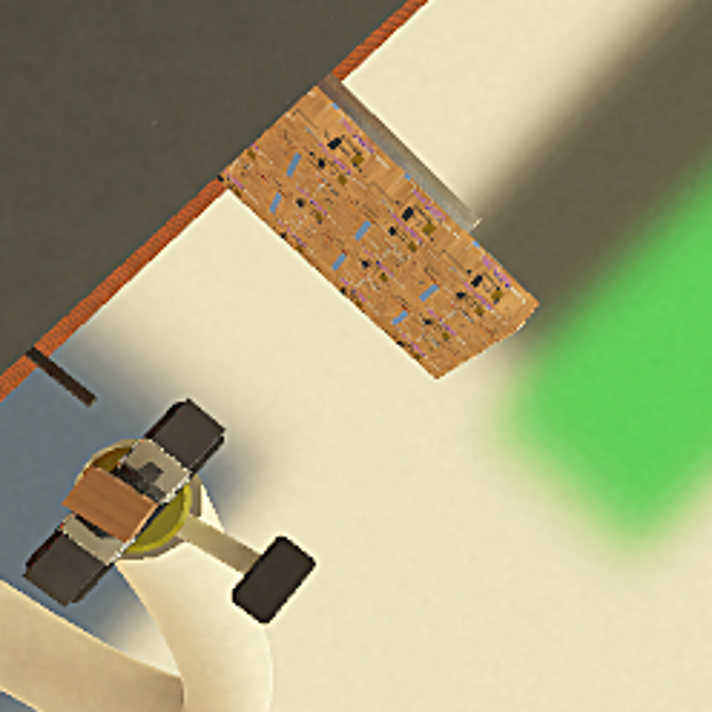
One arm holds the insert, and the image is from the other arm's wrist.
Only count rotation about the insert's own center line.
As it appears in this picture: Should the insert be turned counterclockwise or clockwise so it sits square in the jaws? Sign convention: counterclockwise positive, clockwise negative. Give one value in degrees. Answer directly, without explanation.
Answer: -6
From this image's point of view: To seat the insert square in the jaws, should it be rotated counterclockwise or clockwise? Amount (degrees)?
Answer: Clockwise, 6 degrees
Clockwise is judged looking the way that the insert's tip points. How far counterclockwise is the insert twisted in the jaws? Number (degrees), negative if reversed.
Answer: -6
